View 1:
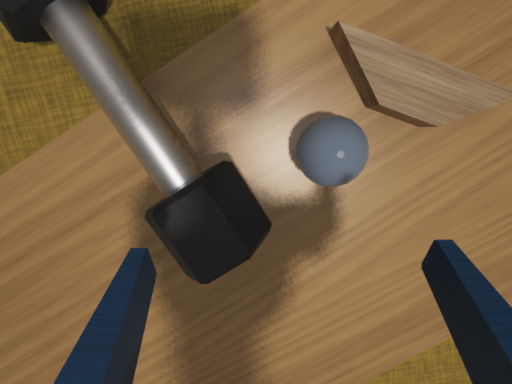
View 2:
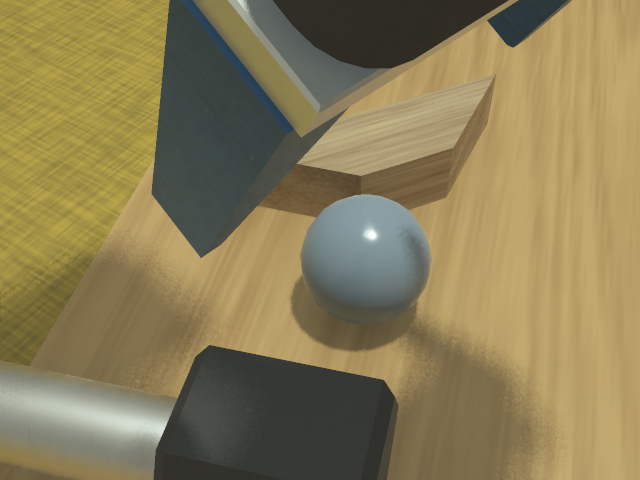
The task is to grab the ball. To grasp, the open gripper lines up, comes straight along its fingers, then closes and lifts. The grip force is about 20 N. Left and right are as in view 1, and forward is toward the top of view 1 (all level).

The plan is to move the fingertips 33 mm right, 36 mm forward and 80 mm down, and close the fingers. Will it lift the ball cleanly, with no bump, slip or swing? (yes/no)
yes

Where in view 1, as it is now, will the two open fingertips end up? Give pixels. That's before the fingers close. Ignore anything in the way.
(257, 133) and (417, 129)

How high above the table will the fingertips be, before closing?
25 mm

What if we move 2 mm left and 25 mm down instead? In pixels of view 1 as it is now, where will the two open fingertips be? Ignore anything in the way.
(166, 233) and (386, 226)

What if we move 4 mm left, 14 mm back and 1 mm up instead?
(141, 302) and (410, 294)

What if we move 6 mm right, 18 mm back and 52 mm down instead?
(200, 252) and (378, 247)

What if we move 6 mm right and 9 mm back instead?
(172, 286) and (442, 279)
